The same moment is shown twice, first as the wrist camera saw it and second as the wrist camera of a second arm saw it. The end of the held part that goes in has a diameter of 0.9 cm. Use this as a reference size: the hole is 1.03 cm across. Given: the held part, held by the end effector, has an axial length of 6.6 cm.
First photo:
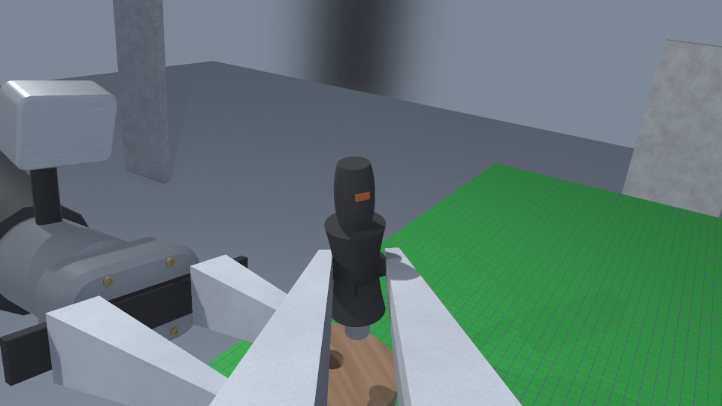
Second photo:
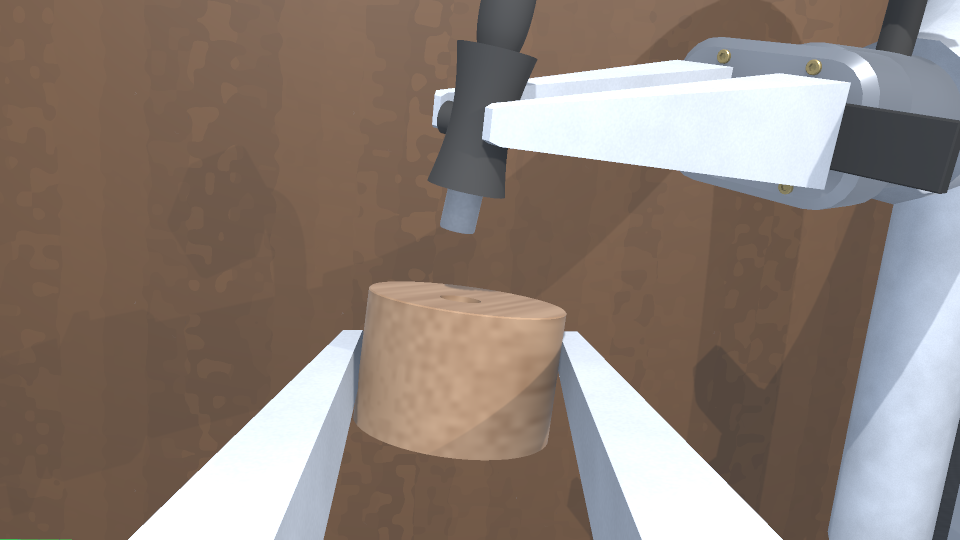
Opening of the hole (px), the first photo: (330, 359)
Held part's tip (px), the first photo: (357, 332)
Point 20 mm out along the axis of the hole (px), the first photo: (336, 317)
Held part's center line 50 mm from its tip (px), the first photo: (354, 209)
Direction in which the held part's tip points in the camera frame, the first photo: [0.01, 0.88, 0.47]
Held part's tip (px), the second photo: (456, 229)
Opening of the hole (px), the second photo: (460, 299)
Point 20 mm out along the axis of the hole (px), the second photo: (471, 218)
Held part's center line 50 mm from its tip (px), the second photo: (502, 28)
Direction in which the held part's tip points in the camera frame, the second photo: [-0.22, 0.95, 0.20]
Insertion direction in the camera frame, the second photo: [-0.13, 0.99, 0.09]
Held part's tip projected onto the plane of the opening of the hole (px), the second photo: (448, 293)
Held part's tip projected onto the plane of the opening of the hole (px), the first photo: (351, 366)
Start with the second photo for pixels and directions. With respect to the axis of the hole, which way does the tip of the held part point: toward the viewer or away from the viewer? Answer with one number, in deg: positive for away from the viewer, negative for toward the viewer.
6.7
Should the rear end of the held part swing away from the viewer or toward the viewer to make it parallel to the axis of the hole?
Away
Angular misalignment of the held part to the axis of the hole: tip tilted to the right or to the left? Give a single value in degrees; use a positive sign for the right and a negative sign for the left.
-5.2
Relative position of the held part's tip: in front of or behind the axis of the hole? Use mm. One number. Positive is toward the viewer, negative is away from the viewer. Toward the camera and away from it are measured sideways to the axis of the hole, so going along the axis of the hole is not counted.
-7.7
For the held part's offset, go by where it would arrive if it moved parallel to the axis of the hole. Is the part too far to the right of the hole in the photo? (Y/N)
N
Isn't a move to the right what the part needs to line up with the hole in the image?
Yes
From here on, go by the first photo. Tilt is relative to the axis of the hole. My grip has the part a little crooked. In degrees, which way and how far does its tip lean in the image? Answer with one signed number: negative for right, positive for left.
-8.5°
